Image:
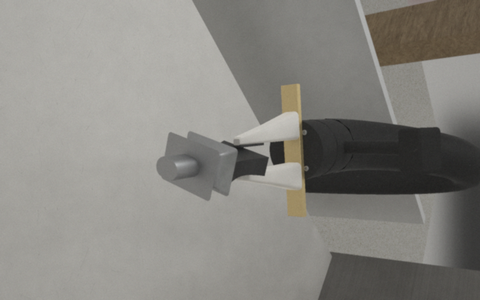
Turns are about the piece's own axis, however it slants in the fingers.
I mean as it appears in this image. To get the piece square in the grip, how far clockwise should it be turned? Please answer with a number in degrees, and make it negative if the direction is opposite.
-19

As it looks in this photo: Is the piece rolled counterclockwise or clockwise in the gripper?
clockwise

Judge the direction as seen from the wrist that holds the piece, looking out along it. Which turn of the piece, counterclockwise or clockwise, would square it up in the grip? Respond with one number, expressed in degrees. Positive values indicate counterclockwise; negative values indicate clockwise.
-19

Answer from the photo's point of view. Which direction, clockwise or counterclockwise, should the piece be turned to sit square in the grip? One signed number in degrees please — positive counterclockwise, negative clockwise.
19
